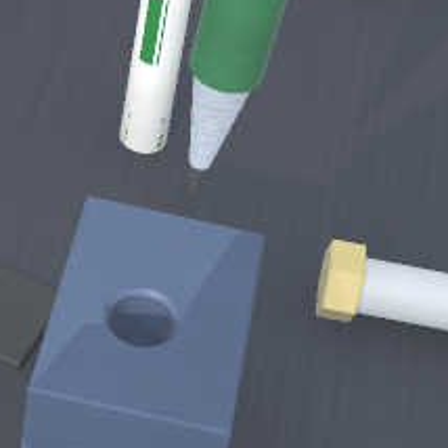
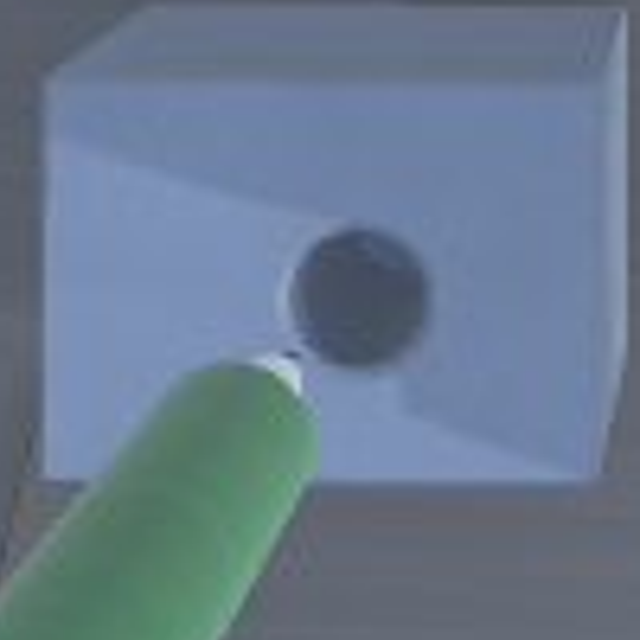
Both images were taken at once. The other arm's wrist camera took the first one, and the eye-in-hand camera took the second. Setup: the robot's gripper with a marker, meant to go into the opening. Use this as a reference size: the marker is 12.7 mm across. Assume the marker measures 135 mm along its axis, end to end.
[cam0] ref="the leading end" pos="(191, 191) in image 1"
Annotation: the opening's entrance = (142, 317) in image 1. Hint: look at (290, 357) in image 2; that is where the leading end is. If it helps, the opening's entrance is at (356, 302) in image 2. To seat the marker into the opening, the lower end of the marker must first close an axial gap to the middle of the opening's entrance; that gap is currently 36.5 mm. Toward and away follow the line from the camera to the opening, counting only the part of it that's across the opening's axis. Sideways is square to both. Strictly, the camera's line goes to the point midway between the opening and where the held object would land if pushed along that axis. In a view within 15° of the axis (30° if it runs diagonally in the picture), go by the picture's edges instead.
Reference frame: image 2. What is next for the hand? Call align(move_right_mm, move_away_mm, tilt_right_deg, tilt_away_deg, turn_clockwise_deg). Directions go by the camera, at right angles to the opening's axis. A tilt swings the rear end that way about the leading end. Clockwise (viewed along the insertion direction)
align(2.4, 3.9, 0, 3, 0)
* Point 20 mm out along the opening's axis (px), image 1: (155, 248)
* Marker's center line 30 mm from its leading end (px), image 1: (226, 67)
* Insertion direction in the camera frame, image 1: [-0.13, 0.71, 0.69]
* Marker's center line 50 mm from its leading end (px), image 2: (178, 521)
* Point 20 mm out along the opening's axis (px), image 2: (322, 358)
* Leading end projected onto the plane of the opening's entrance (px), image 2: (355, 254)
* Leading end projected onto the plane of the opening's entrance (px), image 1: (164, 322)
